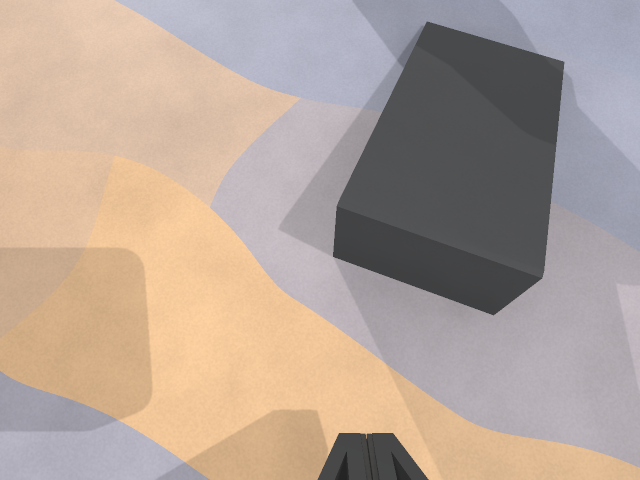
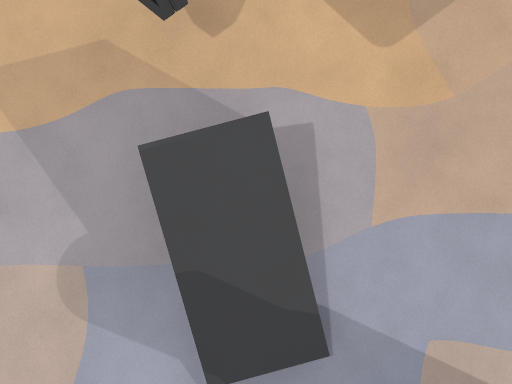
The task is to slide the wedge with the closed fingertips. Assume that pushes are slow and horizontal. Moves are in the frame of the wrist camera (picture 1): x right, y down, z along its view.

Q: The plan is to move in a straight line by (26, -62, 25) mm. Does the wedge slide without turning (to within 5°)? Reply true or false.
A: true

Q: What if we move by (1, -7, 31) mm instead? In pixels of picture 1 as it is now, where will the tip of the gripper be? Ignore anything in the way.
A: (360, 381)

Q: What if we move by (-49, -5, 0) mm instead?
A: (136, 433)
